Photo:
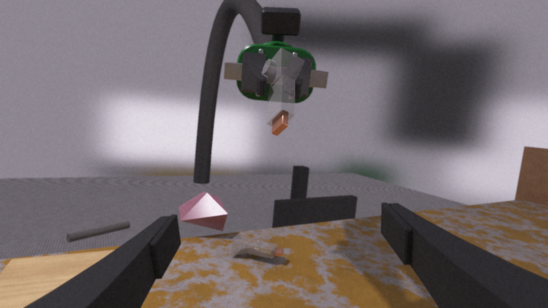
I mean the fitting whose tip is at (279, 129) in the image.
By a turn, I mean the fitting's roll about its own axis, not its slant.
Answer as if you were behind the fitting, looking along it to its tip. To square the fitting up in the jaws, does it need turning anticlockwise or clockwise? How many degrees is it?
27° clockwise
